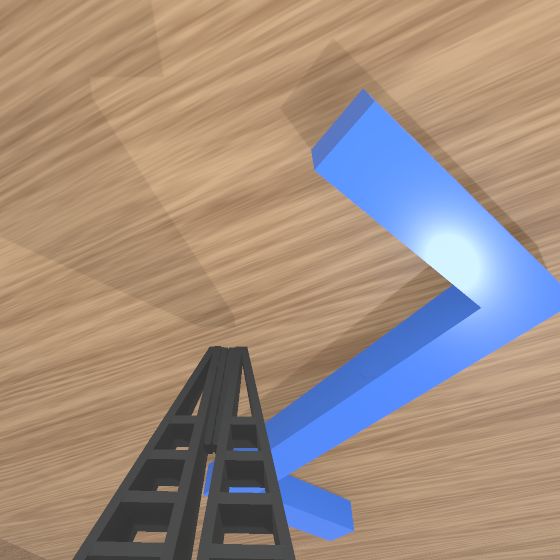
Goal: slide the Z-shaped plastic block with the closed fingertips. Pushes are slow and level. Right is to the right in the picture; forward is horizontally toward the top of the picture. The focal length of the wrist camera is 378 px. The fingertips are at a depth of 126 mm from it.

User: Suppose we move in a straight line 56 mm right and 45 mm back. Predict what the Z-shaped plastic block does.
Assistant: It slides along with almost no turn.

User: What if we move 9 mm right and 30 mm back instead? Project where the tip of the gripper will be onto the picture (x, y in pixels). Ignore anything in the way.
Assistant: (258, 407)
